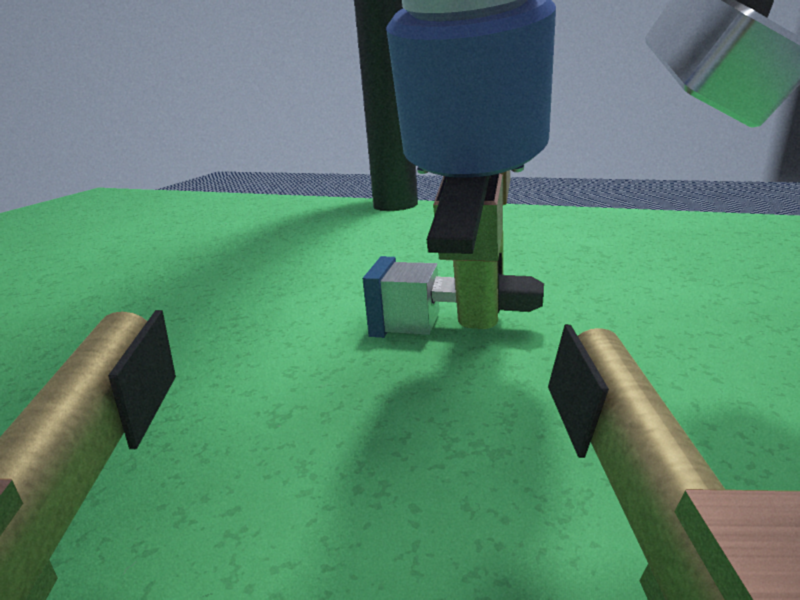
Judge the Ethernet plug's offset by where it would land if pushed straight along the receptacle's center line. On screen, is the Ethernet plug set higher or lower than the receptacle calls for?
higher
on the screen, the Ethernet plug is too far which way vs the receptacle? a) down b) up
b
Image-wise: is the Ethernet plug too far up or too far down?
Too far up
